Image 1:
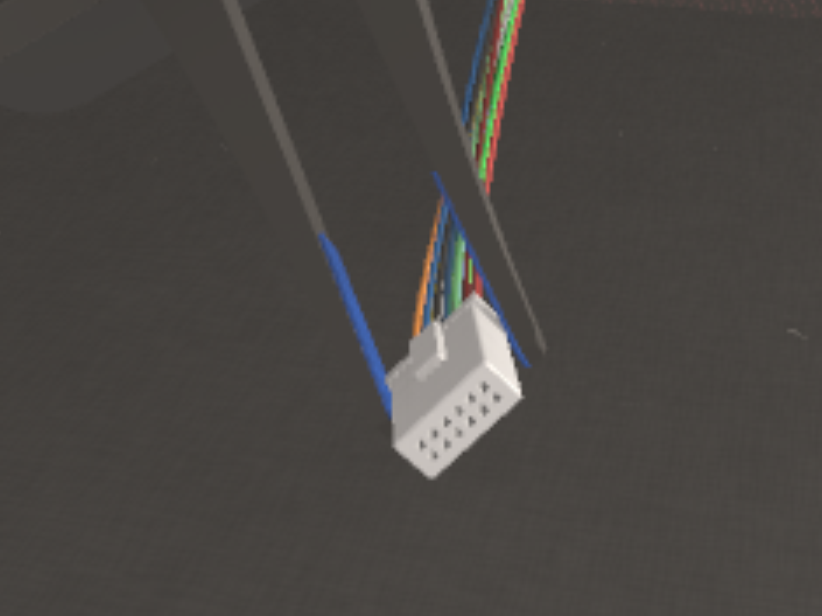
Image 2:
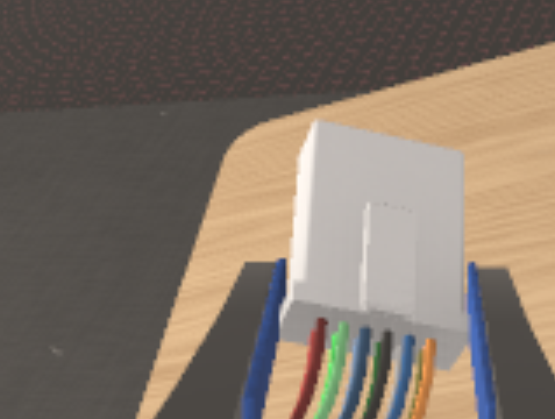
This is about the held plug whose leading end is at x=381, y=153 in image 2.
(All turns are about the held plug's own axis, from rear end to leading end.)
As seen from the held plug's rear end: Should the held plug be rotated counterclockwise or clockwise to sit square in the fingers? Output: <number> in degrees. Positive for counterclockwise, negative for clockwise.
17
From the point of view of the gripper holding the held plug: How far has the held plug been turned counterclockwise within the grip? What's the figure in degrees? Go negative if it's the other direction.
-17
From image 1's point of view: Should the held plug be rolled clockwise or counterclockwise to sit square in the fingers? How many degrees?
17° clockwise
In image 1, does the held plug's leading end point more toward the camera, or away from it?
Toward
